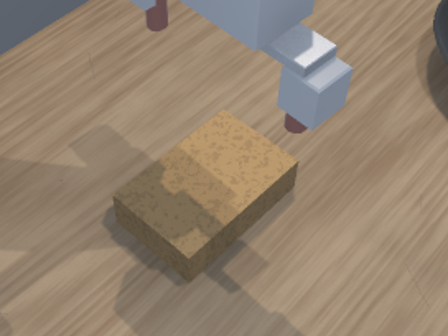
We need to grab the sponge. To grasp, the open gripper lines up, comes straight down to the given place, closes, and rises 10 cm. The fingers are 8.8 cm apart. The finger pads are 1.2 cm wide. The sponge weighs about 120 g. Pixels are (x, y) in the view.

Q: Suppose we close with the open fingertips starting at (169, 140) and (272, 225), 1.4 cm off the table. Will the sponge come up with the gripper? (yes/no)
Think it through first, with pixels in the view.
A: Way in: clear.
The fingers overlap it by 1.2 cm from their tips.
Width at the pads: 6.0 cm
Once gripped, the pads press on it head-on.
Weight: about 120 g
Center of mass: (207, 190), 0.9 cm horizontally from the middle of where it's gripped
The pads can hold that.
Answer: yes
